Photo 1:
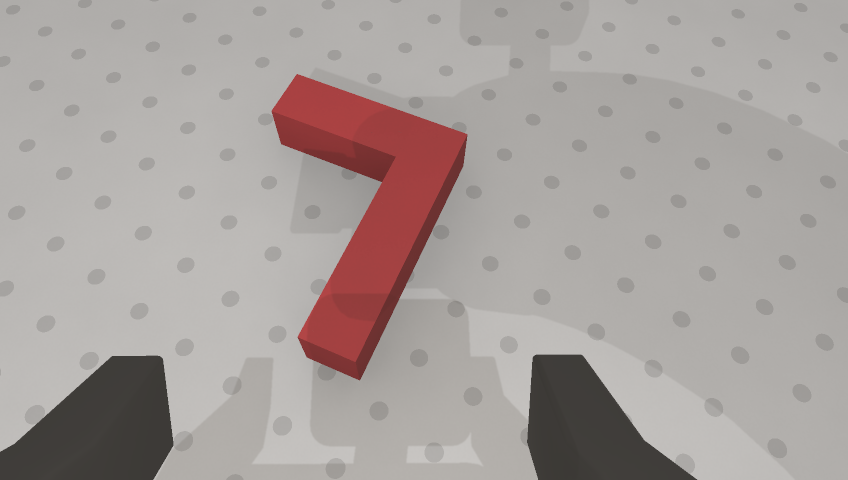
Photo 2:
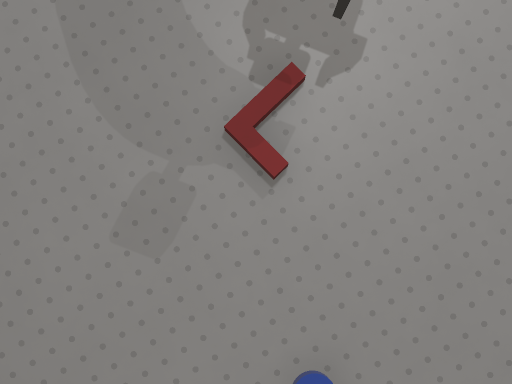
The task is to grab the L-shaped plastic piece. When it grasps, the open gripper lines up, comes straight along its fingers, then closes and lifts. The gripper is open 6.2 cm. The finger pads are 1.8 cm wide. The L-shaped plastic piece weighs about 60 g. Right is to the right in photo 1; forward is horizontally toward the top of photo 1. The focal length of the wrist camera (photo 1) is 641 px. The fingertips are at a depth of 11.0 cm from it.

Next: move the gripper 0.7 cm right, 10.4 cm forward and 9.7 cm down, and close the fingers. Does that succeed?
Yes.

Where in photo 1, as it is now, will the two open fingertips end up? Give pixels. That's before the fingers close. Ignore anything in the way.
[322, 191] and [485, 191]

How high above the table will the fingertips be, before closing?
1.1 cm
